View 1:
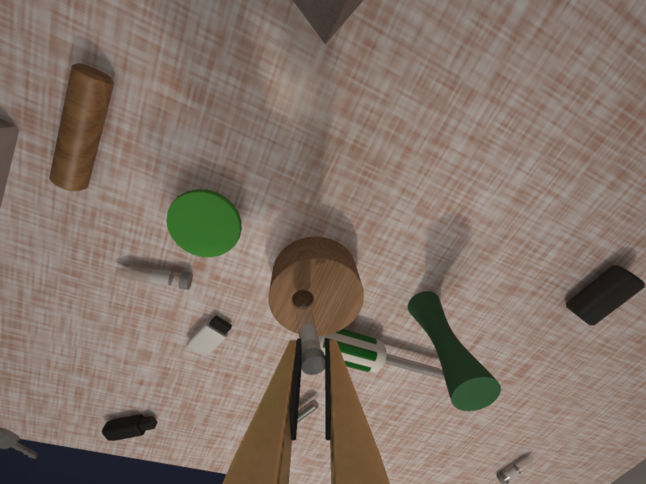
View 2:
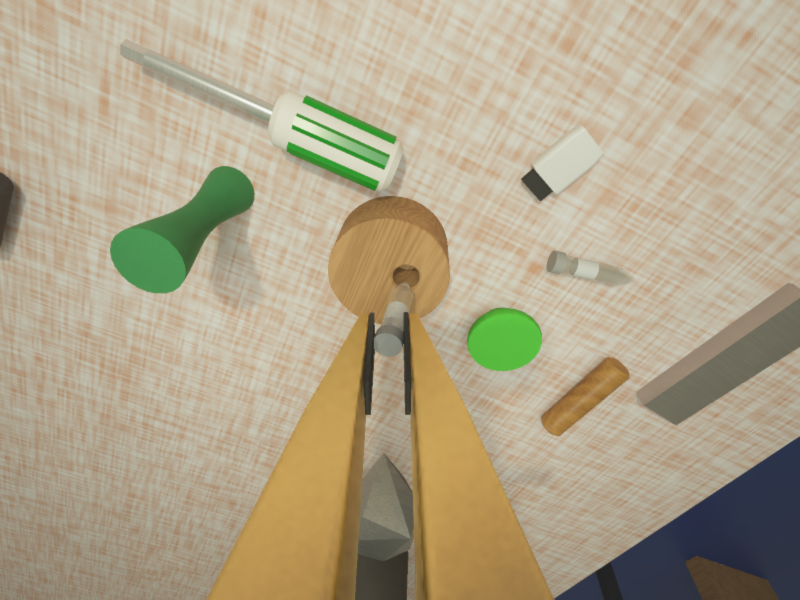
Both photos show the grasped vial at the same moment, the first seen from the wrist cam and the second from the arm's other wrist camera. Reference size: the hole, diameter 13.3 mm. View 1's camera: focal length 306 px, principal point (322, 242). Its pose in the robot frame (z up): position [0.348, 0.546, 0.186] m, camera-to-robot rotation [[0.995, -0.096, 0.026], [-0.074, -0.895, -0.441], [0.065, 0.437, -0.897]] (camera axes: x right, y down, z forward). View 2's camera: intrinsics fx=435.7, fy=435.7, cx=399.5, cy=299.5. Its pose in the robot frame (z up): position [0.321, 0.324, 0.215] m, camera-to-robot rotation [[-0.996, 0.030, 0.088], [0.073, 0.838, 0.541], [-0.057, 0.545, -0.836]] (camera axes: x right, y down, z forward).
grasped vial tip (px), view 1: (302, 305)
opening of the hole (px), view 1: (302, 299)
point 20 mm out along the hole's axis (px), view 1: (303, 321)
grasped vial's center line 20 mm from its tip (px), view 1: (306, 328)
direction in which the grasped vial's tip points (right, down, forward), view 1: [-0.17, -0.42, 0.89]
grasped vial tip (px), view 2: (405, 284)
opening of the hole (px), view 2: (406, 277)
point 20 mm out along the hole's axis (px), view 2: (404, 300)
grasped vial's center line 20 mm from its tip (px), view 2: (398, 307)
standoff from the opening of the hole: 6 mm
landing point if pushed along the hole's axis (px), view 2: (406, 278)
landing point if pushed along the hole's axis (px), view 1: (302, 299)
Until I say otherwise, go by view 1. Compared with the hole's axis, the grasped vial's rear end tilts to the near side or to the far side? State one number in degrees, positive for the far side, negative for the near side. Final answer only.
-1
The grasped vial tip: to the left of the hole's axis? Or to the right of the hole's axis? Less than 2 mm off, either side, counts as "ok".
ok
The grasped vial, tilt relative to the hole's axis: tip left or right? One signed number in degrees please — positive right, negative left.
-6
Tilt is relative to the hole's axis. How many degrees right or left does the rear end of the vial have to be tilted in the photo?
6° left.
